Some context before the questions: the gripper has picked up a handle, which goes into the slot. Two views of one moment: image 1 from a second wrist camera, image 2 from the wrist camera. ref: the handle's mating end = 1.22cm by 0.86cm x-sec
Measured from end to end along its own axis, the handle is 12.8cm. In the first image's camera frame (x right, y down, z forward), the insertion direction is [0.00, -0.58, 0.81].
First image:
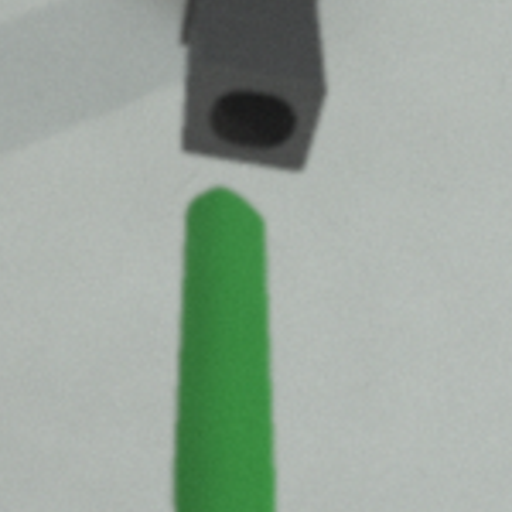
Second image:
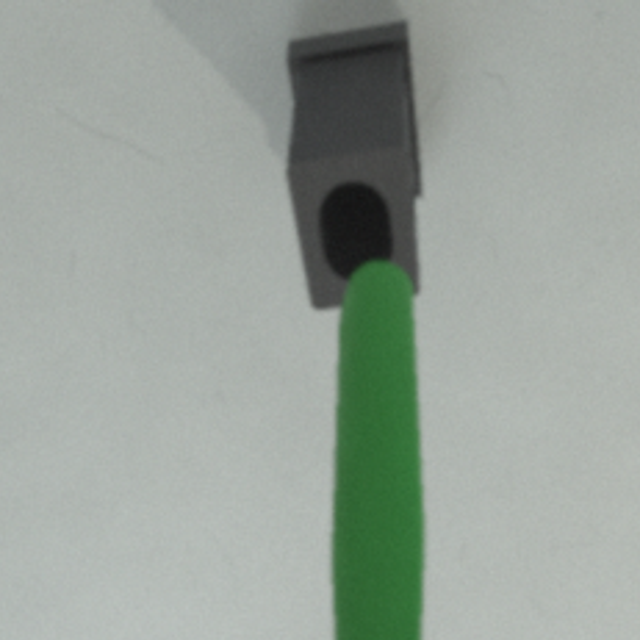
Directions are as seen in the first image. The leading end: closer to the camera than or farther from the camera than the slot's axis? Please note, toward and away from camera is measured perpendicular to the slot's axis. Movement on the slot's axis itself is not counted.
closer
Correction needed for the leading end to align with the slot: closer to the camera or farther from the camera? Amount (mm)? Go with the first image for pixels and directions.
farther, 5 mm
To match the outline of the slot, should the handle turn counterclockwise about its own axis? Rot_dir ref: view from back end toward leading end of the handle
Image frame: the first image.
yes
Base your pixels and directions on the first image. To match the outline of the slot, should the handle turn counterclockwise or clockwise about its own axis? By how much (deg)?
counterclockwise, 26°
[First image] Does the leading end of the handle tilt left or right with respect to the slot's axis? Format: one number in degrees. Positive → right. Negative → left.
0
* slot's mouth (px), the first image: (252, 120)
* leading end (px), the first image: (225, 204)
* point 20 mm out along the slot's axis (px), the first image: (254, 191)
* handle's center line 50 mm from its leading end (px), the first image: (224, 476)
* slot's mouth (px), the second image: (356, 234)
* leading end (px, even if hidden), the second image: (375, 293)
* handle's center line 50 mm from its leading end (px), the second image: (377, 542)
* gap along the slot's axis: 29 mm
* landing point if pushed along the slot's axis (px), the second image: (375, 194)
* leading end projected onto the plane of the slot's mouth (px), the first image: (227, 96)
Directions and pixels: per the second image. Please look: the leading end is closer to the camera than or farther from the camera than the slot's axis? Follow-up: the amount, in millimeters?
closer, 6 mm
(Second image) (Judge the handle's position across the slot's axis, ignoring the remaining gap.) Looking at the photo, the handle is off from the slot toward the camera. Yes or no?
Yes
